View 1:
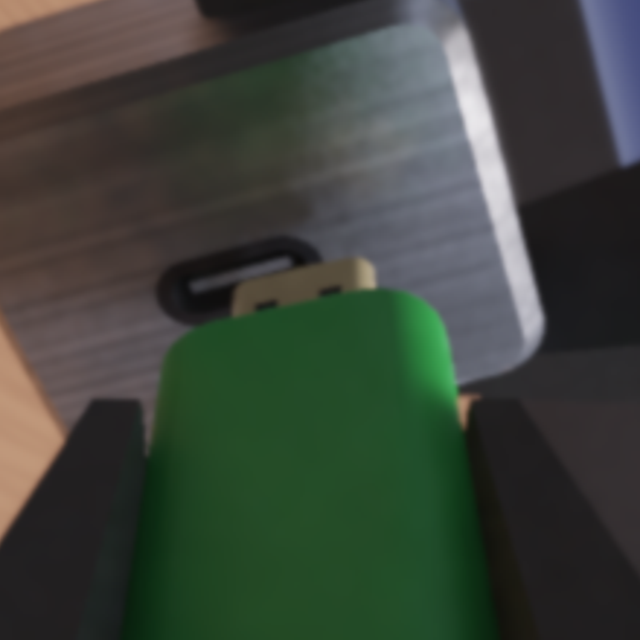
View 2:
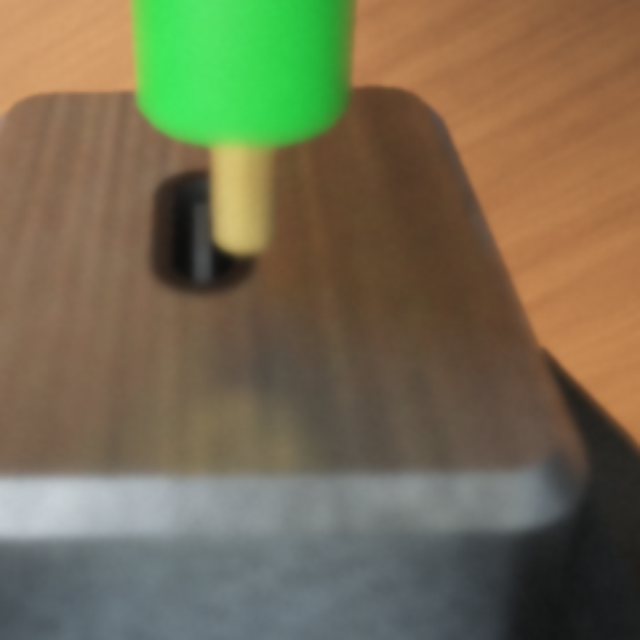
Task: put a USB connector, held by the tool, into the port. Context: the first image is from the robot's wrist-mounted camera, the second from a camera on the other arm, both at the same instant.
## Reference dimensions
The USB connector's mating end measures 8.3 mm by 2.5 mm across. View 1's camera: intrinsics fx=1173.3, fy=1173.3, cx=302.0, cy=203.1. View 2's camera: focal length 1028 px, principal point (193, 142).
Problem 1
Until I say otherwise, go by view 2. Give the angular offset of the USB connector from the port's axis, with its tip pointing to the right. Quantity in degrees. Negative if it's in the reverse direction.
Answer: 0
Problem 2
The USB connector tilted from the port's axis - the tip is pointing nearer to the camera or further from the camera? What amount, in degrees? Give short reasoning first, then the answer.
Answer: If it were straight, the USB connector would be seen about 56° from end-on
It's seen about 56° from end-on
Its rear end leans 56 - 56 = 0°
Answer: 0°
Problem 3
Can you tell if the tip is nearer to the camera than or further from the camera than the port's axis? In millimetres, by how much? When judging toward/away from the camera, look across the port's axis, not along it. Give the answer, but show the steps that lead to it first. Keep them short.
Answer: View 2: tip at (243, 200), port at (202, 227)
View 1: tip at (303, 283), port at (239, 282)
Let g be the gap along the axis, d the offset away from view 2's camera, and s the offset to the right in view 2
s ≈ 2.0 mm
In view 2 it looks 1.2 mm out along the axis: 0.82 g + 0.58 d - 0.01 s = 1.2
In view 1 it looks 3.7 mm across the axis (right is positive): -0.93 d - 0.37 s = 3.7
Solving: g = 4.9 mm, d = -4.8 mm
Answer: nearer, 4.8 mm
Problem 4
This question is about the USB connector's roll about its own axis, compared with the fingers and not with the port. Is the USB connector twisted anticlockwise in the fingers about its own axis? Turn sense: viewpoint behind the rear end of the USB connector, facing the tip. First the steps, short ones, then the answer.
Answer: Across its tip, its midline runs from (215, 199) to (271, 200)
Square in the fingers, that would run from (217, 195) to (271, 204)
So it's rolled about 15° anticlockwise
Answer: yes
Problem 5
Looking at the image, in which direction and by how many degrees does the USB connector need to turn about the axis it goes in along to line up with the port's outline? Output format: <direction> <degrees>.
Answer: counterclockwise 2
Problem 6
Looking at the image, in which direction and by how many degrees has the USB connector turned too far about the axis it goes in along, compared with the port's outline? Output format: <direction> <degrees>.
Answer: clockwise 2
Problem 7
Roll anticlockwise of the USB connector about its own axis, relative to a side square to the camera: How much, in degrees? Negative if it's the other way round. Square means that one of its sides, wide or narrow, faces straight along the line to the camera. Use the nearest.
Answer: 0
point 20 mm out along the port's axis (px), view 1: (222, 520)
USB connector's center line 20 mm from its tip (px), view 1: (305, 548)
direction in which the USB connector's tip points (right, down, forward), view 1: [0.00, -0.52, 0.85]
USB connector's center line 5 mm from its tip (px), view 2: (243, 101)
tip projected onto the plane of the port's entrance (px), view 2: (243, 285)
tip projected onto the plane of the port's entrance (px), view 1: (303, 238)
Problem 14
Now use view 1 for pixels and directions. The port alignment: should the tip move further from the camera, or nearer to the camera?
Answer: further
